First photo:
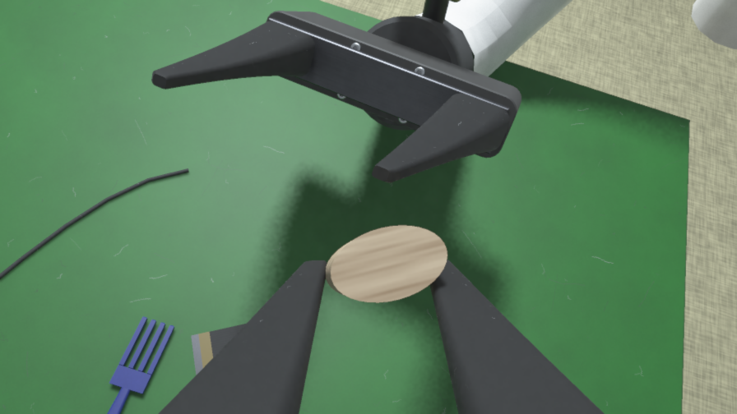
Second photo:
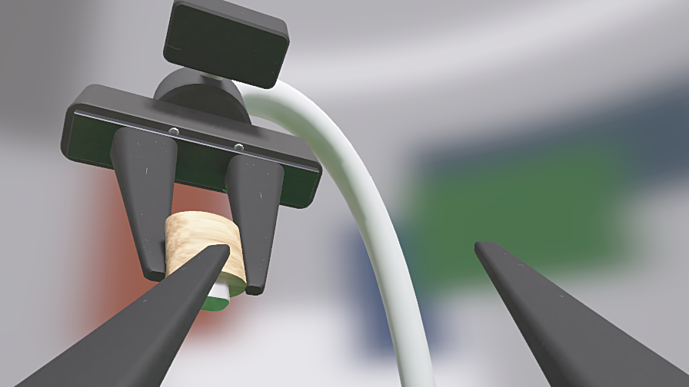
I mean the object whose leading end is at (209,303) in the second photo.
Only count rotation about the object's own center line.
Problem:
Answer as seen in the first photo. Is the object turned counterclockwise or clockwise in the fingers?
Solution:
counterclockwise
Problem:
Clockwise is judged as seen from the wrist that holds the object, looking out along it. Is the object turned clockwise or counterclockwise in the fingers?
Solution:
counterclockwise
